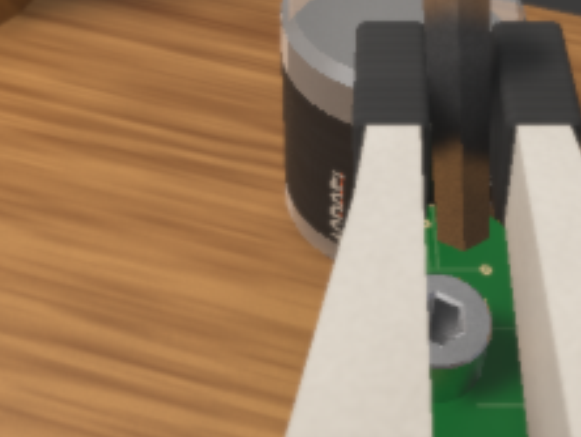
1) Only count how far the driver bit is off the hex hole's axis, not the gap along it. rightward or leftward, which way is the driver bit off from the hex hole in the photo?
rightward
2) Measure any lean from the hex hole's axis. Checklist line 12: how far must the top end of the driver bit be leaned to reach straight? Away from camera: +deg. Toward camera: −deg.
3°
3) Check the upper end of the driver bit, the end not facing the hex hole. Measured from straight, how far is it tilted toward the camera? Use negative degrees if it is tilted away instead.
3°
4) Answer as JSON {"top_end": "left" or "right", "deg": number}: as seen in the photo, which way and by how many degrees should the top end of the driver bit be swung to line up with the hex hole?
{"top_end": "right", "deg": 7}
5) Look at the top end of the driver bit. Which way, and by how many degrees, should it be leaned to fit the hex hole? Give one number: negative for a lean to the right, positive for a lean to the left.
-7°
